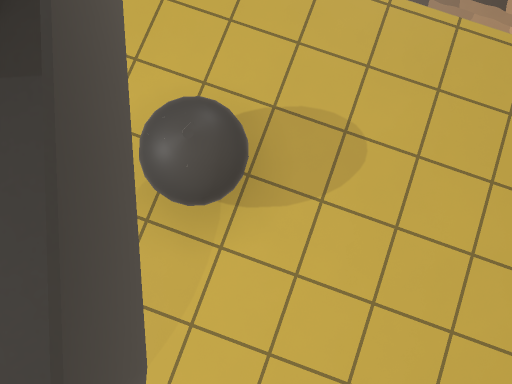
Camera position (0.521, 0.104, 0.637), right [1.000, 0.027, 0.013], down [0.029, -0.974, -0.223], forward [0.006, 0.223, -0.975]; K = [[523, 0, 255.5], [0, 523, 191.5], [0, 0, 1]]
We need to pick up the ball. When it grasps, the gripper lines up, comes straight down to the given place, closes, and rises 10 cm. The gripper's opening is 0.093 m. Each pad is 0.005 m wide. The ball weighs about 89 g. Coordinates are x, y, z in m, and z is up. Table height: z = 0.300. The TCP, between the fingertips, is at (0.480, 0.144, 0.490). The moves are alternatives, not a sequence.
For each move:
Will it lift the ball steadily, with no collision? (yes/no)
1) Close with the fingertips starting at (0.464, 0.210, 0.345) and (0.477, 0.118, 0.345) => no
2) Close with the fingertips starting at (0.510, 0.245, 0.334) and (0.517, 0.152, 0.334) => no
